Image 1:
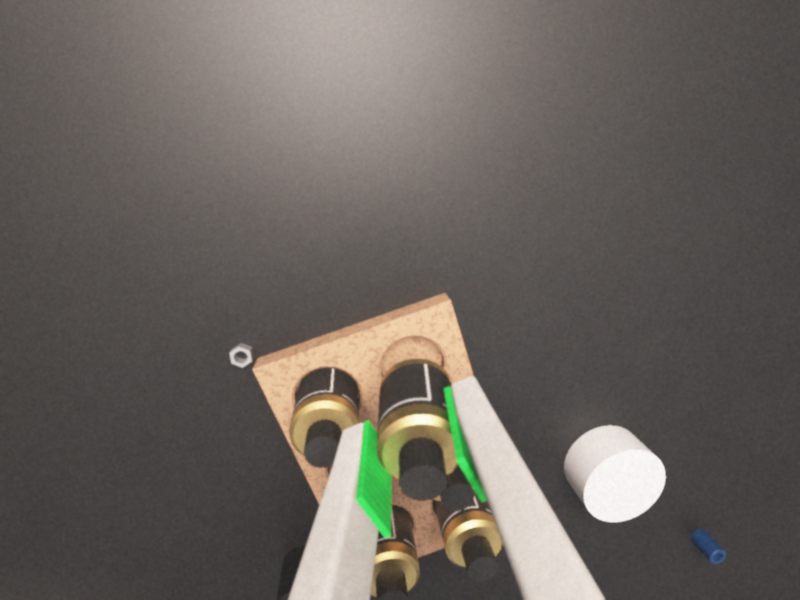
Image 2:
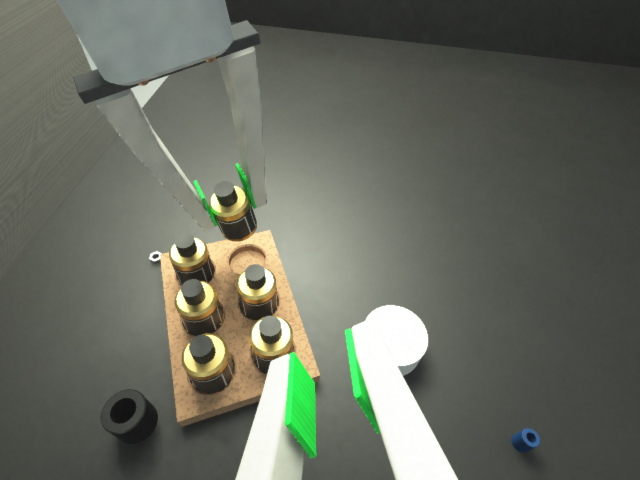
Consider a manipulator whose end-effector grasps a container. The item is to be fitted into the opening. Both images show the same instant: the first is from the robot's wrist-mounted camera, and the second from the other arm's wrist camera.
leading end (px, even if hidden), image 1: (415,386)
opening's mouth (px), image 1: (413,367)
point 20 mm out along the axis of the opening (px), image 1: (419,387)
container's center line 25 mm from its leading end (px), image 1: (418,427)
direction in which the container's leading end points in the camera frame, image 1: [-0.02, -0.40, 0.92]
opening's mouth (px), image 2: (247,259)
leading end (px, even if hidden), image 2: (239,227)
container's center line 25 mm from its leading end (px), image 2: (232,209)
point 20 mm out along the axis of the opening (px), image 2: (244,245)
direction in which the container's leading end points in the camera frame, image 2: [0.05, 0.54, 0.84]
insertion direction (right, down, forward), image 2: [-0.05, 0.64, 0.77]
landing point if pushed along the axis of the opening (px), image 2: (243,251)
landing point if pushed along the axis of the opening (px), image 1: (405,353)
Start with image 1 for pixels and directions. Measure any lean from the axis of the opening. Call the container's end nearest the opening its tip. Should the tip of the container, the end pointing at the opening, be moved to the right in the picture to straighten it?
No
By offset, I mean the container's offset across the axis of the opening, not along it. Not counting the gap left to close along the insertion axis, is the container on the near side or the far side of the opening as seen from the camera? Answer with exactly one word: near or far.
near
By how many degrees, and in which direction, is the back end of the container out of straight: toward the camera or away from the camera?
5°, away from the camera
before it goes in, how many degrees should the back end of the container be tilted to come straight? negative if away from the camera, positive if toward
+5°
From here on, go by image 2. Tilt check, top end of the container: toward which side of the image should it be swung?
Right
